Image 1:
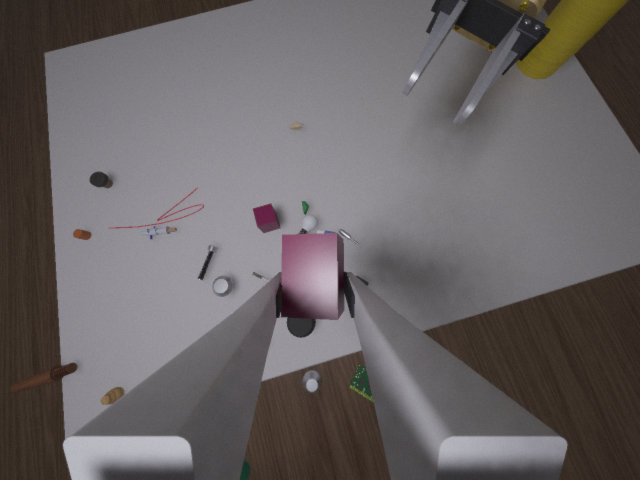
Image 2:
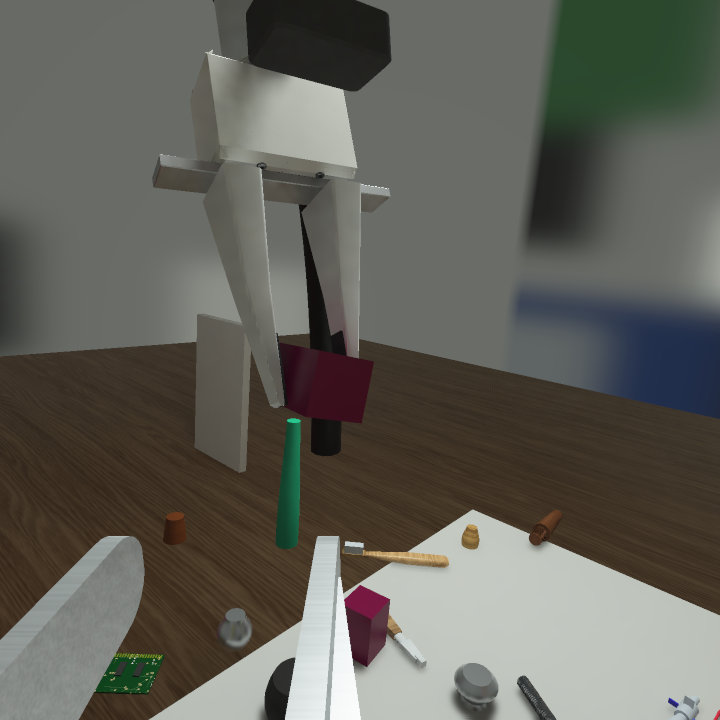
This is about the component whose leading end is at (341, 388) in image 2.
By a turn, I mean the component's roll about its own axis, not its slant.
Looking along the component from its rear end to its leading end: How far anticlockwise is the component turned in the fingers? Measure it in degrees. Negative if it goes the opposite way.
+13.2
